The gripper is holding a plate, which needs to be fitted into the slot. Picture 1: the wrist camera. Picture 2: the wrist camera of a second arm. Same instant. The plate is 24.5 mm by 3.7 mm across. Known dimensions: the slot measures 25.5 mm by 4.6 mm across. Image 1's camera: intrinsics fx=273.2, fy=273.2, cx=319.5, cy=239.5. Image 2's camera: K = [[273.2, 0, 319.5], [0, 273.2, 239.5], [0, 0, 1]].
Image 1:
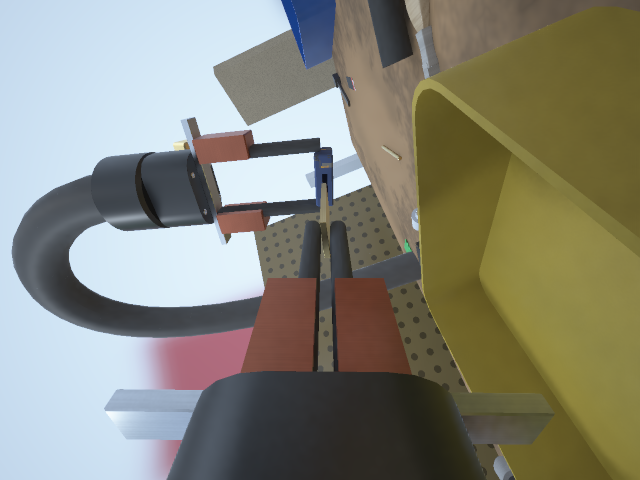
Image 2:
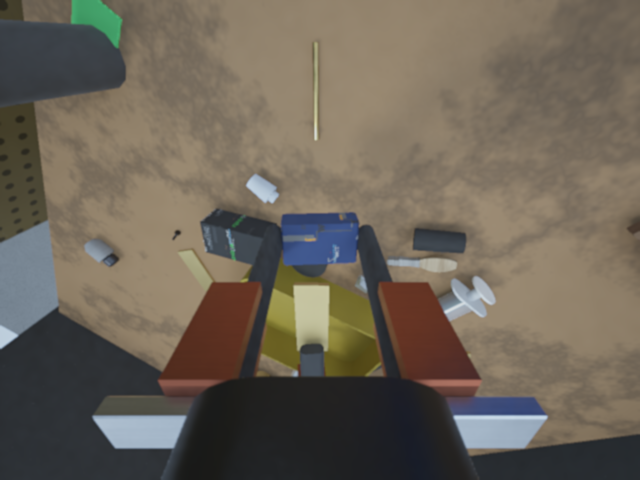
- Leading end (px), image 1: [325, 197]
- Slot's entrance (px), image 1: [325, 188]
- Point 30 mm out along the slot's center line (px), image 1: [325, 201]
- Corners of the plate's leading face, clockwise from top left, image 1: [321, 183], [326, 182], [329, 211], [325, 211]
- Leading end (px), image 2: [311, 284]
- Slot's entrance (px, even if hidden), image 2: [310, 258]
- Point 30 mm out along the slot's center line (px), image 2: [311, 293]
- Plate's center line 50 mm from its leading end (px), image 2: [312, 334]
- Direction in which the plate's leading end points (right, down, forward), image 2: [0.00, -0.87, -0.50]
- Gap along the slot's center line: 22 mm
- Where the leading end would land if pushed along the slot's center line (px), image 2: [311, 257]
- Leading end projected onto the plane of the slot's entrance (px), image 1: [325, 188]
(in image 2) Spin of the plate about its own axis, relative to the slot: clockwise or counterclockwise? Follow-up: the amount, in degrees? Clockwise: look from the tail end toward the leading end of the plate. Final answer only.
Counterclockwise, 4.6°
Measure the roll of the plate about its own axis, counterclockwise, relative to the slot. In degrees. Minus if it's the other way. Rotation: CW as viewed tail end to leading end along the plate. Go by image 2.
4.6
